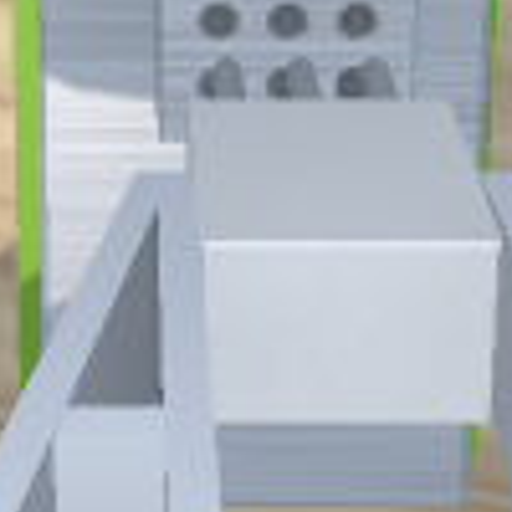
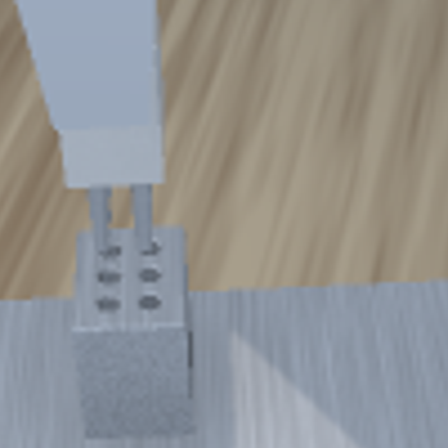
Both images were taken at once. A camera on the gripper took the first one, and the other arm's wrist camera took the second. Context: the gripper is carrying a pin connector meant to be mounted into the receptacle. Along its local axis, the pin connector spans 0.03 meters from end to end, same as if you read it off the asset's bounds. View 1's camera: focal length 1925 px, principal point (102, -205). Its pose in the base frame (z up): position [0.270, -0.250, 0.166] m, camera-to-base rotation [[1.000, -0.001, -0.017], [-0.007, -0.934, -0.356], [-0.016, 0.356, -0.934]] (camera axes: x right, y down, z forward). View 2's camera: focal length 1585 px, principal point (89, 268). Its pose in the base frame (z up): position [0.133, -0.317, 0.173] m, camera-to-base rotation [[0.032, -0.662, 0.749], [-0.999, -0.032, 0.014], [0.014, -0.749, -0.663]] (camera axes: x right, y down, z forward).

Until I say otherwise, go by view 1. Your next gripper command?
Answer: It's lined up and straight, so slide it straight in.
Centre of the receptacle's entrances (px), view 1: (287, 55)
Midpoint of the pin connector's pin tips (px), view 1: (300, 104)
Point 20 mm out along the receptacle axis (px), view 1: (311, 176)
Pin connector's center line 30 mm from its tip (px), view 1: (347, 332)
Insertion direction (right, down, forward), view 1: [0.02, -0.26, 0.97]
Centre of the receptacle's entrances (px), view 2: (129, 274)
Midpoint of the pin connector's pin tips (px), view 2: (124, 219)
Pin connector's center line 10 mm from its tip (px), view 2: (117, 154)
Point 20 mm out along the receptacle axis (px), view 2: (117, 147)
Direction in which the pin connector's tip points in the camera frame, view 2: [0.09, 0.75, 0.66]
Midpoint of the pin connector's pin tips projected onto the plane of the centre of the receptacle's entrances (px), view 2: (129, 273)
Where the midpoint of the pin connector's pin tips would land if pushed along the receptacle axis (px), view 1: (290, 55)

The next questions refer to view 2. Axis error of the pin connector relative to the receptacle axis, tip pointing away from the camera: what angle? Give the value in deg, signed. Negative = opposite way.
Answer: 0
